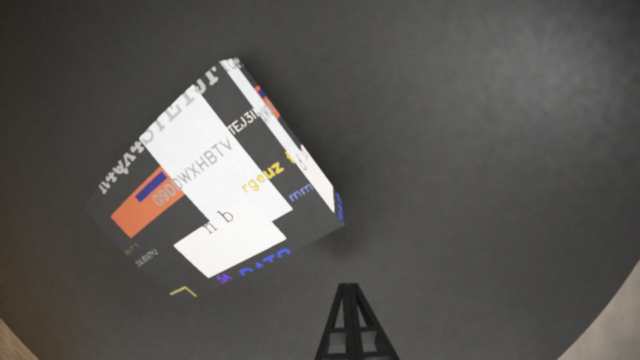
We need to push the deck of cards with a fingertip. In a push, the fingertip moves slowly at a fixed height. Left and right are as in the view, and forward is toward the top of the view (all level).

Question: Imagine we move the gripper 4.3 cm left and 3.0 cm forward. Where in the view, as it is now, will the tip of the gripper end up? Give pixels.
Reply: [231, 227]

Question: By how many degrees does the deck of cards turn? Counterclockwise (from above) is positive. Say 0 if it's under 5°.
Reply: 0
